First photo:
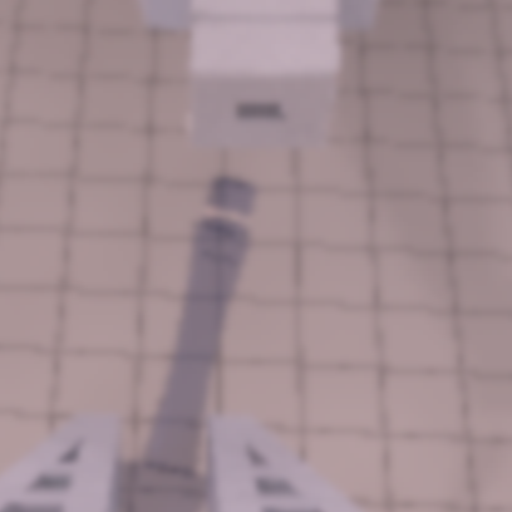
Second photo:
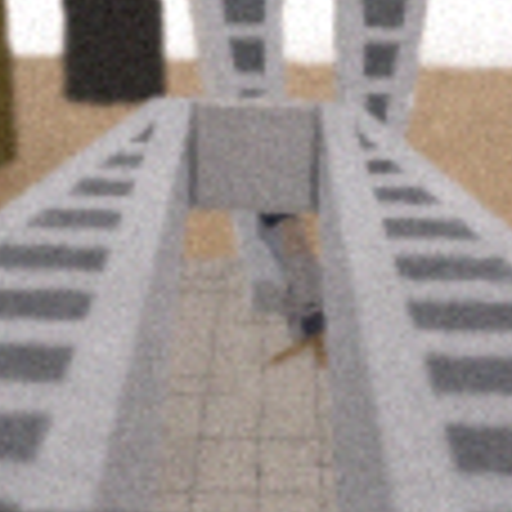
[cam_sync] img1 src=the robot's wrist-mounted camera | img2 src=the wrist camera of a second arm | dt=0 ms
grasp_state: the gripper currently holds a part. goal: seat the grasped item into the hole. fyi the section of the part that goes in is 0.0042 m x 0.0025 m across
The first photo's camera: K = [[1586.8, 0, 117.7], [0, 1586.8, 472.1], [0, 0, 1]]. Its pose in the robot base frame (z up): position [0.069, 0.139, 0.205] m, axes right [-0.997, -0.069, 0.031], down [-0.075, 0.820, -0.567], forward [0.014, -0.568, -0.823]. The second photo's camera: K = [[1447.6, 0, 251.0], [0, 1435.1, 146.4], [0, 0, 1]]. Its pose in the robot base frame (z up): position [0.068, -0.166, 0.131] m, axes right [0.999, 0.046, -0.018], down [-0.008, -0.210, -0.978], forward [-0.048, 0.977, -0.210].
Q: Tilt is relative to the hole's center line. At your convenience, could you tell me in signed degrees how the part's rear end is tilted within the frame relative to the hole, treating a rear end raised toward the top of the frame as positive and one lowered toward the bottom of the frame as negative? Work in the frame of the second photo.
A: -27°
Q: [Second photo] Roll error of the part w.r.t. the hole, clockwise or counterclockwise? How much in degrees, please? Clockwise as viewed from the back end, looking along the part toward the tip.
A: Hard to tell from this view: probably between 40° clockwise and 8° clockwise. I'd look again from closer, or from another side.
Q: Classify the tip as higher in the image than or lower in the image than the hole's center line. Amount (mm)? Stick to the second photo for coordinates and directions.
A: Lower, 7.1 mm
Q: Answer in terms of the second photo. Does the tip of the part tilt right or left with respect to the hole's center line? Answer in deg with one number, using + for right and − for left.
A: -11
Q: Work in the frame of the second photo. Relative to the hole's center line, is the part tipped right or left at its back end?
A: Right
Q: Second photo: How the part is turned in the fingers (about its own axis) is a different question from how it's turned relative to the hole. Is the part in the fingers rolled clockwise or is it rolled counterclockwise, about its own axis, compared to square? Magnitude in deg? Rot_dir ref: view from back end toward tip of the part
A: Hard to tell from this view: probably between 35° clockwise and 2° clockwise. I'd look again from closer, or from another side.
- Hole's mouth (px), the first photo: [260, 113]
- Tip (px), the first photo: [234, 180]
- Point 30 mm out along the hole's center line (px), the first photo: [262, 374]
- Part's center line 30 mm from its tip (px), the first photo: [171, 456]
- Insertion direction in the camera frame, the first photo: [0.03, -0.92, 0.40]
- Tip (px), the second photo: [270, 204]
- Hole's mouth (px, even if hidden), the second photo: [254, 151]
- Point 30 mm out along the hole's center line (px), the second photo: [254, 148]
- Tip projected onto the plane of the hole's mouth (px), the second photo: [271, 206]
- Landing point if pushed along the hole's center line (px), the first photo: [234, 152]
